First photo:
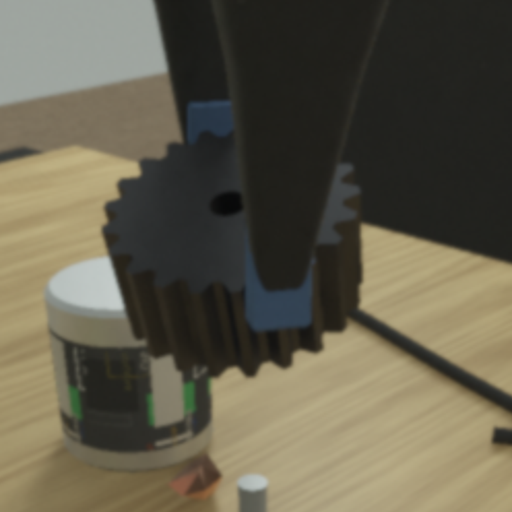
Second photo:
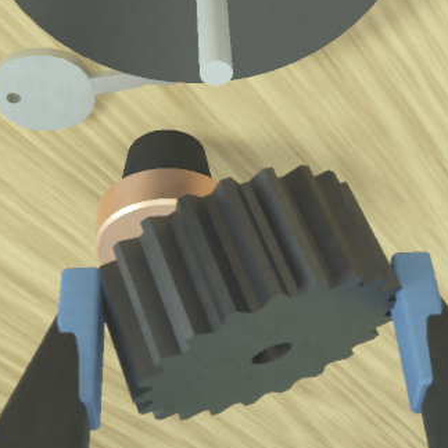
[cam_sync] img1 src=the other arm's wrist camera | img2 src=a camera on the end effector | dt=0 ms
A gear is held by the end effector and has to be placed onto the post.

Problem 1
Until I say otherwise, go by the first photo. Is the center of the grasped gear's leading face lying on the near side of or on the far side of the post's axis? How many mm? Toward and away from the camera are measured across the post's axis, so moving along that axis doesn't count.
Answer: 0.2 mm to the near side
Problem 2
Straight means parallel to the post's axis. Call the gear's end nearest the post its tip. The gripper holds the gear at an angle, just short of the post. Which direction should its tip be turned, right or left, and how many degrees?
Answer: Left, 7 degrees
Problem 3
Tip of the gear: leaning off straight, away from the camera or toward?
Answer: Away
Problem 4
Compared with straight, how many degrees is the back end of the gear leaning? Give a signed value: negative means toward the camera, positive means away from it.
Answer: -20°
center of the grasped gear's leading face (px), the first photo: (243, 291)
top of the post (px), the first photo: (252, 482)
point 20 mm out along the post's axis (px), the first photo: (251, 388)
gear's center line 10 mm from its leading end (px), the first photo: (235, 244)
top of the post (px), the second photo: (216, 73)
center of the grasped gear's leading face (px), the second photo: (226, 248)
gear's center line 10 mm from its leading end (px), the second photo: (251, 305)
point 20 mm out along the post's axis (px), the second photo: (221, 154)
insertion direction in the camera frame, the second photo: [-0.05, -0.74, 0.67]
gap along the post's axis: 38.3 mm
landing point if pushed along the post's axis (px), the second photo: (216, 79)
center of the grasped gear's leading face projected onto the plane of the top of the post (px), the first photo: (246, 482)
